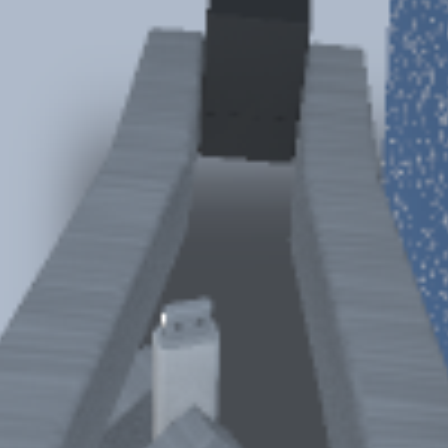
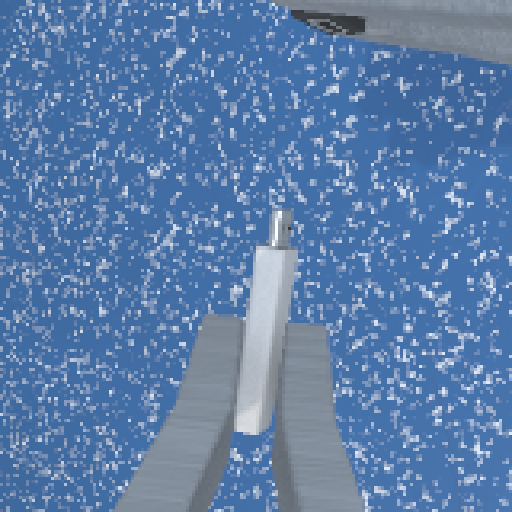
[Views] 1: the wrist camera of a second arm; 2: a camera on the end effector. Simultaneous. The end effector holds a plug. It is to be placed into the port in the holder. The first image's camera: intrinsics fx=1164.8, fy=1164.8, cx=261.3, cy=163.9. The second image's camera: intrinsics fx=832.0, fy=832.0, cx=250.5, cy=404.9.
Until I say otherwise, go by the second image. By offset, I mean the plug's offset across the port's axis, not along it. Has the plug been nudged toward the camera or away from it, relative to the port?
Toward it
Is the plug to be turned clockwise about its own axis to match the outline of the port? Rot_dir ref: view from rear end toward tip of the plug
No
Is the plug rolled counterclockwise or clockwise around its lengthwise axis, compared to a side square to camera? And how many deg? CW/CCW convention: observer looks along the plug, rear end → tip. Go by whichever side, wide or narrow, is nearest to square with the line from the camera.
Hard to tell from this view: probably between 5° clockwise and 30° counterclockwise. A closer look or another angle would help.
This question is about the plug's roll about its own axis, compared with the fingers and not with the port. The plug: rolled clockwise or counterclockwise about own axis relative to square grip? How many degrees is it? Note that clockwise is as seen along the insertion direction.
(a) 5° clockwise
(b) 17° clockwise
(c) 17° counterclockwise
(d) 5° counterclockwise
c
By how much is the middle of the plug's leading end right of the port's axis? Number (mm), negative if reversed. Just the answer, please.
-4
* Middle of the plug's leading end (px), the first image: [187, 305]
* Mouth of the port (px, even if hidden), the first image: [247, 144]
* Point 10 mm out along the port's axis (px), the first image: [242, 196]
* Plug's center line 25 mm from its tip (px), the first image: [184, 400]
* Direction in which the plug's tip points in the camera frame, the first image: [0.06, -0.76, -0.65]
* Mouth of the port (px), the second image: [327, 26]
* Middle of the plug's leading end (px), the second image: [283, 209]
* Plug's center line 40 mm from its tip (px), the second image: [254, 411]
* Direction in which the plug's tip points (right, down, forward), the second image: [0.13, -0.96, -0.26]
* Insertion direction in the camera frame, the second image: [0.12, -0.97, -0.22]
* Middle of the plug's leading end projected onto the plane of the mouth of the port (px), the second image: [307, 15]
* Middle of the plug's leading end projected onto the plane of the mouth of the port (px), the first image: [197, 140]
